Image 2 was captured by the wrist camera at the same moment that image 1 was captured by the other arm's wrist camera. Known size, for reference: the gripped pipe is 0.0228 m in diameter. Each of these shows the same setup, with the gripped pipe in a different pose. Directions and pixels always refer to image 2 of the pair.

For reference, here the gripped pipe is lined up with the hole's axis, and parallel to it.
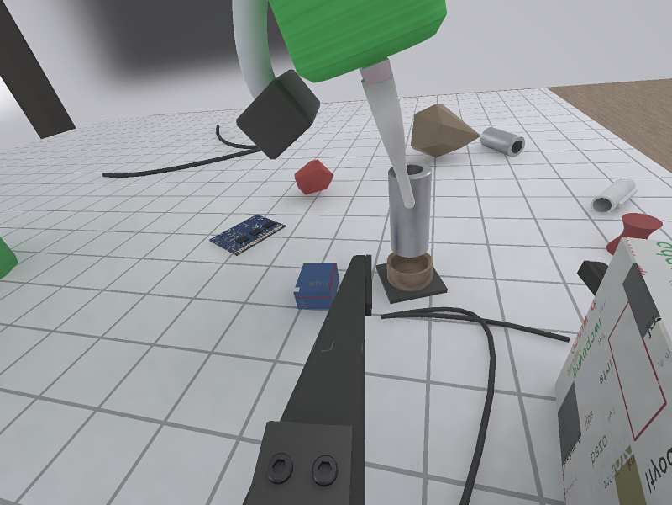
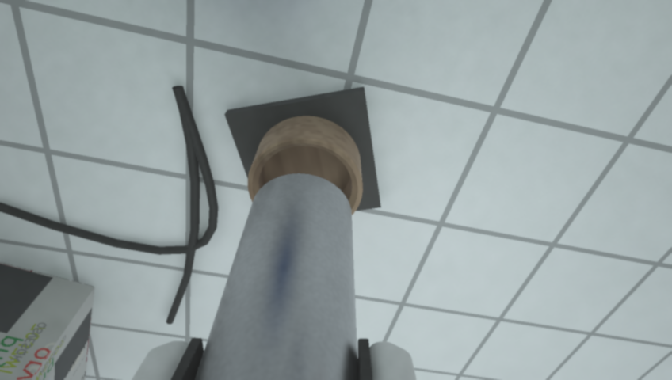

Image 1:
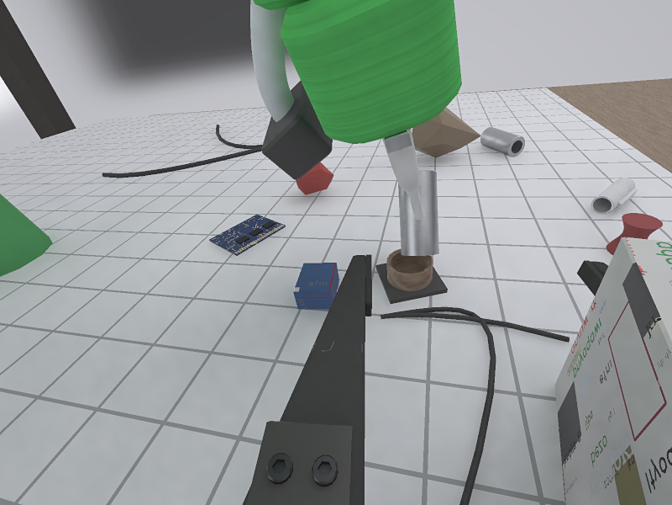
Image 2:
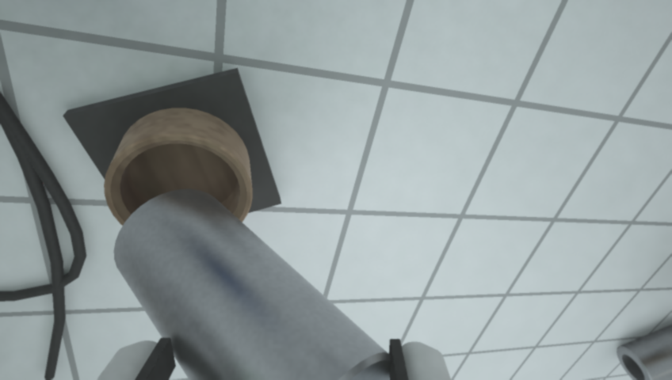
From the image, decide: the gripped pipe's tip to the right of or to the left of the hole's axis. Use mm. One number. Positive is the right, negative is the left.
-0.1
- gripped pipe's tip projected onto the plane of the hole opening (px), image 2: (177, 221)
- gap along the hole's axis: 5.8 mm

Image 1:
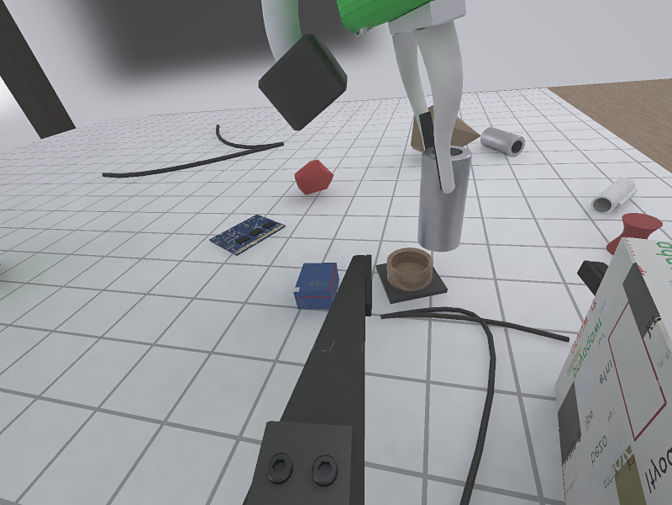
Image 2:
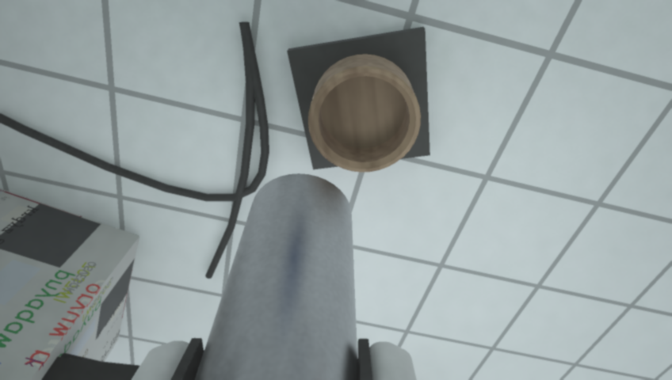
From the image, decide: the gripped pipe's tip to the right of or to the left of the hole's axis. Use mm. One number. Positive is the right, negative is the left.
-12.7
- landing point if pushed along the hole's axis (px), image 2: (311, 169)
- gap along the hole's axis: 22.3 mm

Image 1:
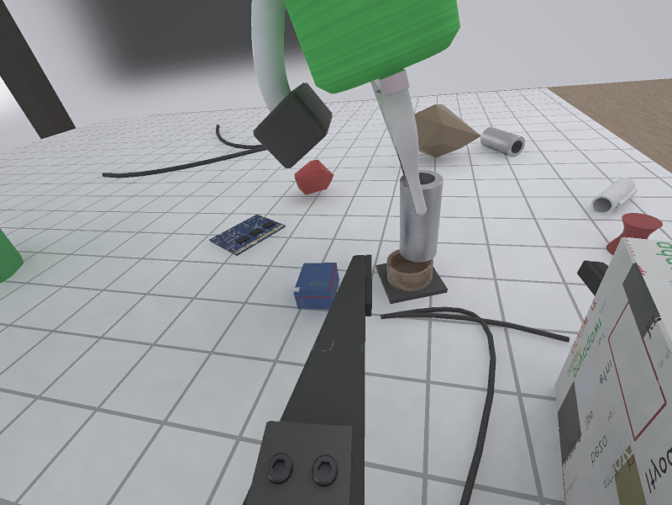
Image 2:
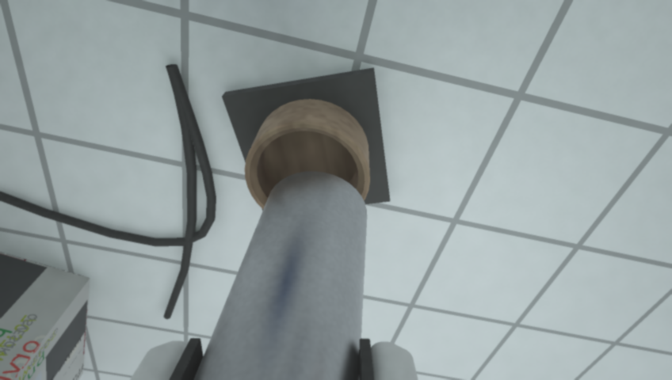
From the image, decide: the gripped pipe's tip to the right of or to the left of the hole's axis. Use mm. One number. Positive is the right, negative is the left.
3.4
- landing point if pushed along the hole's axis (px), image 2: (318, 200)
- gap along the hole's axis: 5.1 mm
